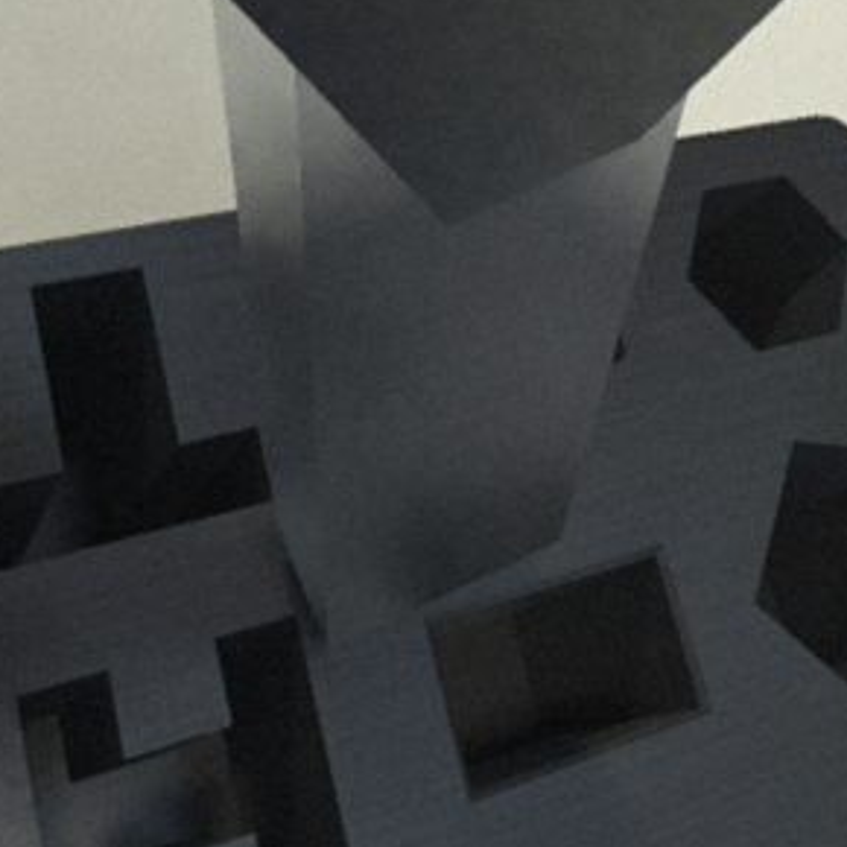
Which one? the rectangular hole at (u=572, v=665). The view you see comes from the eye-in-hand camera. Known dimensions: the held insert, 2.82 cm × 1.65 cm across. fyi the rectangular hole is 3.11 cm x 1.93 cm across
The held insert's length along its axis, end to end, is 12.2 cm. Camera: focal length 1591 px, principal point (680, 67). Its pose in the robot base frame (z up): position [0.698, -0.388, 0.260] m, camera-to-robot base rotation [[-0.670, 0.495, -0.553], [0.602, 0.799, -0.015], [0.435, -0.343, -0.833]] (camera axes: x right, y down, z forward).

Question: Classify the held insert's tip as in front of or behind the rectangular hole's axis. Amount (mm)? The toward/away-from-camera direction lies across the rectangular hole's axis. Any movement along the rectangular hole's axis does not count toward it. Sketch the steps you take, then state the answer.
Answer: Leading end at (418, 532), rectangular hole at (572, 665)
Gap along the axis ≈ 8.7 mm
Pushed straight in, it lands at (398, 545)
Its miss has a component of 121.4 px toward the viewer
Scale that way ≈ 7.99 px/mm
Offset = 121.4 / 7.99 = 15.2 mm
=> 15.2 mm in front
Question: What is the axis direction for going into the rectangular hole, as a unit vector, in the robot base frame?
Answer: [0.03, 0.07, -1.00]
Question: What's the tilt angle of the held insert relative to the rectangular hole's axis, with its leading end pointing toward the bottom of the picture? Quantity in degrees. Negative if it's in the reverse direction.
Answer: 15
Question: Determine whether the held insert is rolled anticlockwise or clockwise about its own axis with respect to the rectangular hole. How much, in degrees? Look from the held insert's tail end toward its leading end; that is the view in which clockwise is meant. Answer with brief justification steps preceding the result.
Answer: Across its leading end, its midline runs from (311, 580) to (519, 487)
Matched to the rectangular hole, that would run from (307, 568) to (524, 498)
So it's rolled about 7° anticlockwise
=> 7° anticlockwise
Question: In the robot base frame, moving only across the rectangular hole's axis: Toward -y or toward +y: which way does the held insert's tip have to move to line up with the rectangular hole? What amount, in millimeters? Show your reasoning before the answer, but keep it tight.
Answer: Move toward the bottom of the picture ≈ 21.1 mm, along [0.32, 0.95, 0.08]
Move away from the viewer ≈ 15.2 mm, along [-0.95, 0.32, -0.01]
y: 21.1 × 0.95 + 15.2 × 0.32 = 24.9 mm
=> 24.9 mm +y
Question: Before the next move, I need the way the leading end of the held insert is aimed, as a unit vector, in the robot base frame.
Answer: [-0.05, 0.36, -0.93]
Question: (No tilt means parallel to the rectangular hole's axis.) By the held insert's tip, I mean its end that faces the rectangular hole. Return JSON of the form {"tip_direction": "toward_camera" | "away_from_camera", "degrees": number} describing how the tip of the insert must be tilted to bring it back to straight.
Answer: {"tip_direction": "toward_camera", "degrees": 10}
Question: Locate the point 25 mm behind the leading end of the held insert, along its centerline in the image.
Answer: (425, 448)
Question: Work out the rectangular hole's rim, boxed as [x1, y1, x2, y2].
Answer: [432, 552, 704, 792]
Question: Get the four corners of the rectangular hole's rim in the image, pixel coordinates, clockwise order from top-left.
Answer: (432, 623), (658, 552), (704, 706), (475, 792)
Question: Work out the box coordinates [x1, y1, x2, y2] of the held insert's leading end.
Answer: [289, 436, 545, 638]
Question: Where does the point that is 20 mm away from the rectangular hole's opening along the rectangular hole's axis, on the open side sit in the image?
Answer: (635, 646)
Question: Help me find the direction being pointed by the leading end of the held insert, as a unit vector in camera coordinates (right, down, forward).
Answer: [-0.16, 0.58, 0.80]
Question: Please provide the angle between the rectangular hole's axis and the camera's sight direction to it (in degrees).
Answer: 22
